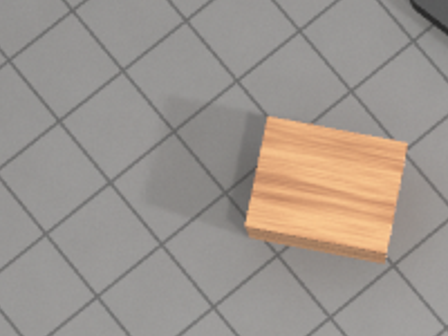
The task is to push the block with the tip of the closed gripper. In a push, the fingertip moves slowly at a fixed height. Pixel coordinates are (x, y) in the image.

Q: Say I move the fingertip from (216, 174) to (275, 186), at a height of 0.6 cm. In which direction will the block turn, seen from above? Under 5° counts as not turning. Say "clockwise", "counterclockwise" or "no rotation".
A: no rotation
